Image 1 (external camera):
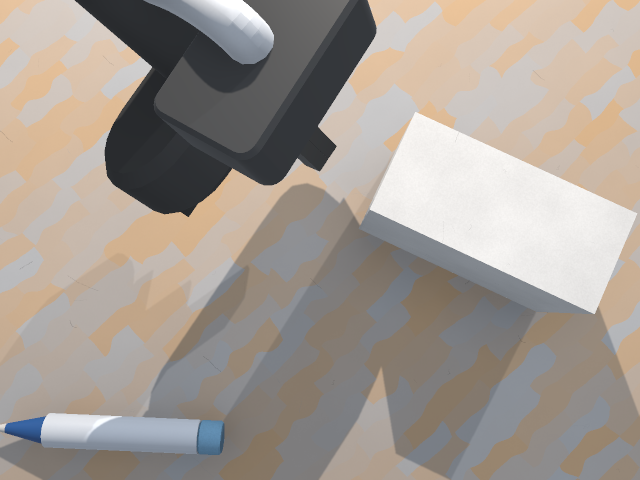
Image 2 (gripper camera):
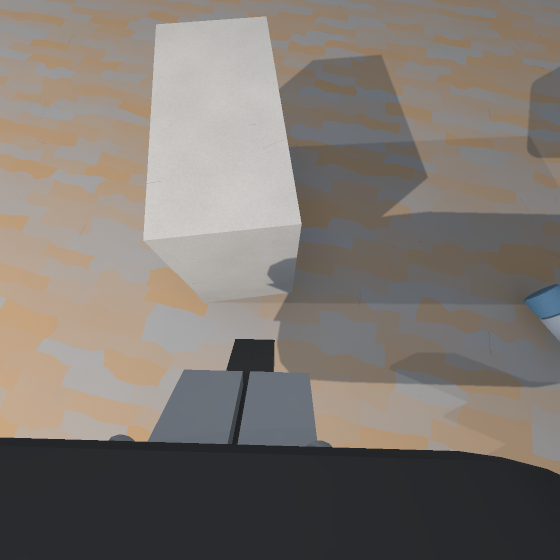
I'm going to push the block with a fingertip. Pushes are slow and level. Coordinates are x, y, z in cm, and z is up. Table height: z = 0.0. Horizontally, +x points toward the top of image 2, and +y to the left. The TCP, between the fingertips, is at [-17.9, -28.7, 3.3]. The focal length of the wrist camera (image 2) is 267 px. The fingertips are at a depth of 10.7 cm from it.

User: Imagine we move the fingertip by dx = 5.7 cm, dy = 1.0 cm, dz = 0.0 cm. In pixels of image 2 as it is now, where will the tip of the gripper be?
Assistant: [238, 225]

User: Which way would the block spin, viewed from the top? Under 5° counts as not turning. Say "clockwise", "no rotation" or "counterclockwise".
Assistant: no rotation
